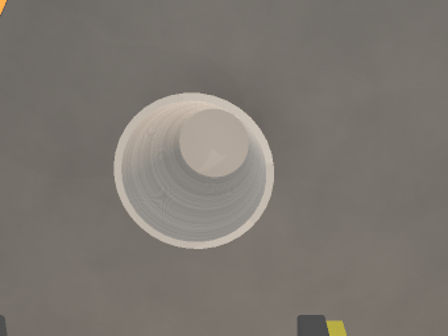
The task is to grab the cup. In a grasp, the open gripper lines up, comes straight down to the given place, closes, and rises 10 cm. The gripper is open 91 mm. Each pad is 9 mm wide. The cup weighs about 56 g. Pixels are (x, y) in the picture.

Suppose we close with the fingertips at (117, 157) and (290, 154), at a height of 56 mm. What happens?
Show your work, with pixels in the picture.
Way in: clear.
The fingers overlap it by 25 mm from their tips.
Width at the pads: 73 mm
Once gripped, the pads press on it head-on.
Weight: about 56 g
Center of mass: (206, 154), 4 mm horizontally from the middle of where it's gripped
The pads can hold that.
Answer: It's held firmly, and lifts cleanly.
